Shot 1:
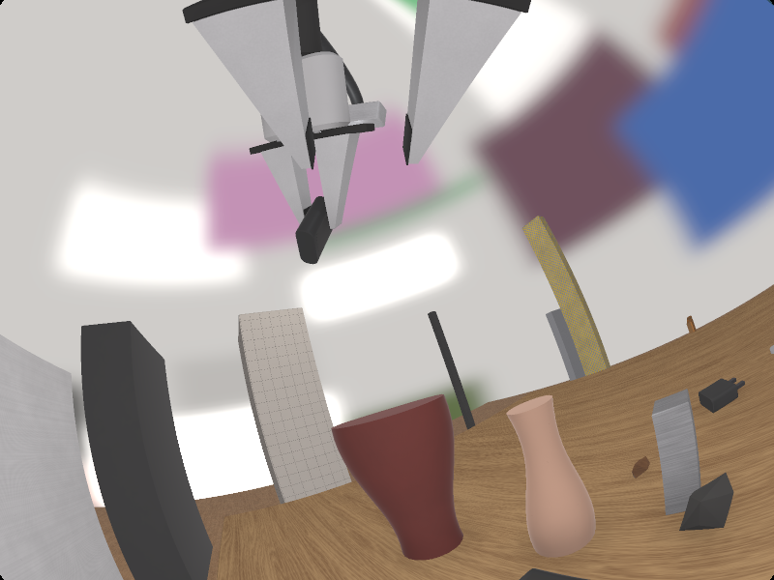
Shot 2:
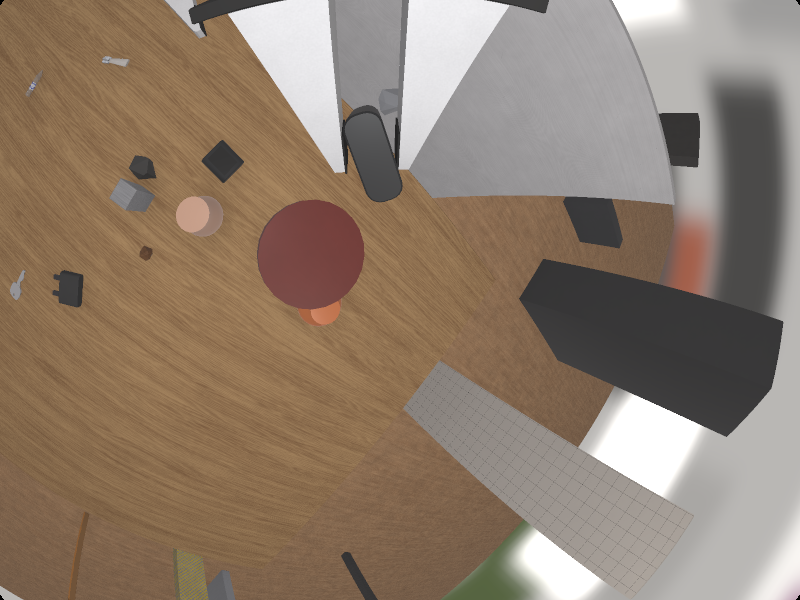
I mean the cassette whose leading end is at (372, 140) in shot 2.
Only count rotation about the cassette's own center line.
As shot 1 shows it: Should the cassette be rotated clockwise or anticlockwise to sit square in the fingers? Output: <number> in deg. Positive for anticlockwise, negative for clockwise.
17
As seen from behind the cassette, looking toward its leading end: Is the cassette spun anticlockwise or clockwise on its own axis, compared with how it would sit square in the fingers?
Anticlockwise
